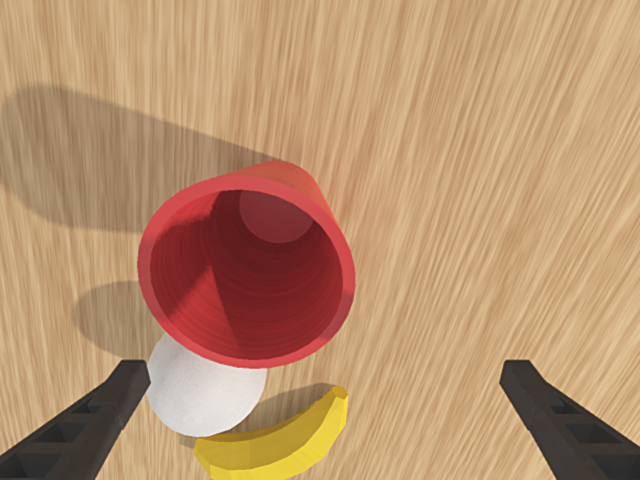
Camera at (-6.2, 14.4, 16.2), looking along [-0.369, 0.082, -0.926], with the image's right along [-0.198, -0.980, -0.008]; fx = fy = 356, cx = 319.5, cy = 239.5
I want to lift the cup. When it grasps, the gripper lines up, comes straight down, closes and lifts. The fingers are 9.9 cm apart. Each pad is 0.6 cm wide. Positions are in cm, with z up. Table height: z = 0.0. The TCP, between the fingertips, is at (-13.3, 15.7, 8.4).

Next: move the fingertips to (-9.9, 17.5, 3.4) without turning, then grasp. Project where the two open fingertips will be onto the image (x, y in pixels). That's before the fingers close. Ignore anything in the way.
(133, 216) and (392, 215)

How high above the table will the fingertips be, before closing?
3.4 cm

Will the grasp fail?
No.

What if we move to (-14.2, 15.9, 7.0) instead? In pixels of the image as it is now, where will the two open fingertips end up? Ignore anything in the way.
(173, 363) and (475, 363)

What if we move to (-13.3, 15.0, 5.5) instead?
(206, 309) and (485, 309)

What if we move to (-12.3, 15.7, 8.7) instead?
(128, 350) and (506, 350)

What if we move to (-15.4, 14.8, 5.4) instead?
(228, 354) and (491, 354)

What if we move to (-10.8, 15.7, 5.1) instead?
(164, 246) and (456, 245)

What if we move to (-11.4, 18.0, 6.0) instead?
(94, 287) and (395, 286)

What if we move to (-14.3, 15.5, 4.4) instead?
(210, 317) and (461, 317)
